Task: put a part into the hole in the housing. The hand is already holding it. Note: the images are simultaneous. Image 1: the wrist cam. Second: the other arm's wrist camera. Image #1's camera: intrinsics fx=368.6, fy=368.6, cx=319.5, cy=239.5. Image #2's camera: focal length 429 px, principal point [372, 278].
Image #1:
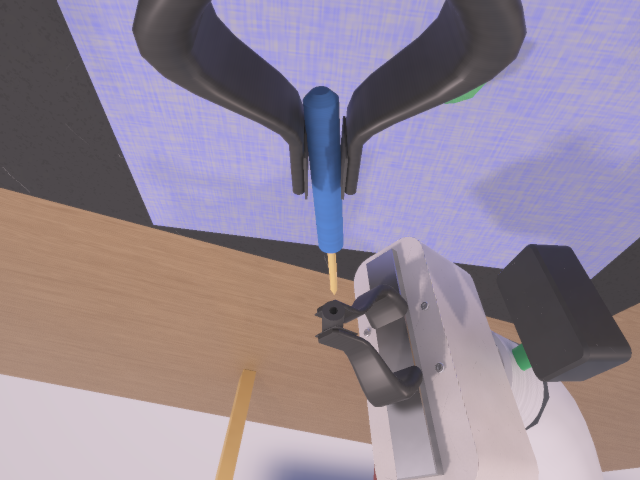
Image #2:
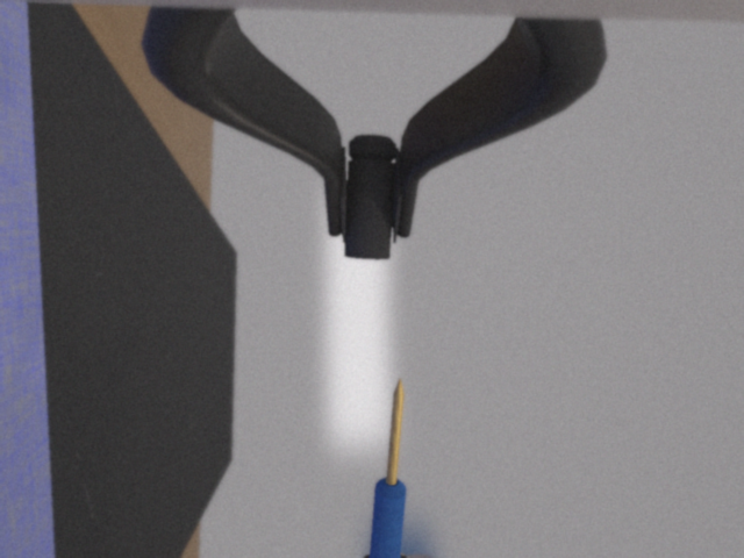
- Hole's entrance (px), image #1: [333, 310]
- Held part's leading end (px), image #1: [334, 294]
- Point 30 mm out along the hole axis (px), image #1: [335, 271]
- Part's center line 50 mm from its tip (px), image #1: [327, 196]
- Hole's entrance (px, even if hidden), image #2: [367, 257]
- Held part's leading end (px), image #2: [400, 378]
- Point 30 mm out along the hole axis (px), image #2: [360, 385]
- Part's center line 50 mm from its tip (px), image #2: [384, 555]
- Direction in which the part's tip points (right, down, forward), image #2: [0.07, -0.97, -0.22]
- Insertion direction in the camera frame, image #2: [0.05, -0.99, -0.15]
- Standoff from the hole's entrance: 28.2 mm
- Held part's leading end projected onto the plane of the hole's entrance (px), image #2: [407, 258]
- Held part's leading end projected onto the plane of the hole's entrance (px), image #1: [332, 329]
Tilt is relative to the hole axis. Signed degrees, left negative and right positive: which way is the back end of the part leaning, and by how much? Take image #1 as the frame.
-4°
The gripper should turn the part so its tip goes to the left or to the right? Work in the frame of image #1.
So the tip goes to the left.
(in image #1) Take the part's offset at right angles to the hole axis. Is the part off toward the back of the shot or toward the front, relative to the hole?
Toward the front
